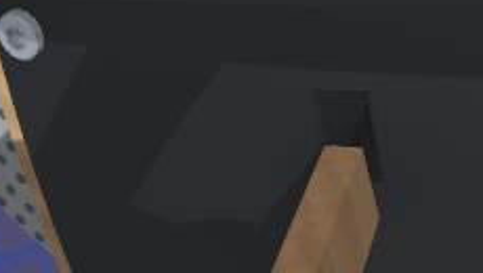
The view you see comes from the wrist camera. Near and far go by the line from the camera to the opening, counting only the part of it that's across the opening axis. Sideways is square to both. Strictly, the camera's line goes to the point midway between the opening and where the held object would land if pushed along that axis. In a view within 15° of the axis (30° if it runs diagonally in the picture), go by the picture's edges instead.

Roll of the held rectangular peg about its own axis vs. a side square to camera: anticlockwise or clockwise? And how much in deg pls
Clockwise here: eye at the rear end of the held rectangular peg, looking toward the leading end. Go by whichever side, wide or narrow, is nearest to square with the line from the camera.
Anticlockwise, 25°
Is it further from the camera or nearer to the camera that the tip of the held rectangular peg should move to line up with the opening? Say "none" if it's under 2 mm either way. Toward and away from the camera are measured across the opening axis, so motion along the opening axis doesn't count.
Nearer
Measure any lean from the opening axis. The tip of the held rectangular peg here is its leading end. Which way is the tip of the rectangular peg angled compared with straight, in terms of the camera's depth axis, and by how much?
Toward the camera, 7°
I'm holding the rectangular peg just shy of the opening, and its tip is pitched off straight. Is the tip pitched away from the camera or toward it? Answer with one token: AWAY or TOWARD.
TOWARD
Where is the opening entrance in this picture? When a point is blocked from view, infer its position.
[347, 140]
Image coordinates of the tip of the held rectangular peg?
[352, 182]
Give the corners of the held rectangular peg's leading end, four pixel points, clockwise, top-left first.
[324, 145], [362, 147], [379, 217], [343, 215]
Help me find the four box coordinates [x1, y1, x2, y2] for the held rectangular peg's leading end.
[324, 145, 379, 217]
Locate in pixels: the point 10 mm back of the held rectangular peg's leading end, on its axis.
[332, 239]
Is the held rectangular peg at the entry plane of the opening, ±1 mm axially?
Yes
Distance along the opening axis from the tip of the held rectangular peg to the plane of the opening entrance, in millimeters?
1 mm
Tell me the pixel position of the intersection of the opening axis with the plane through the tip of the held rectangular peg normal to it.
[345, 144]
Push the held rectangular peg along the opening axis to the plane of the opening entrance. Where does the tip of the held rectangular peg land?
[354, 178]
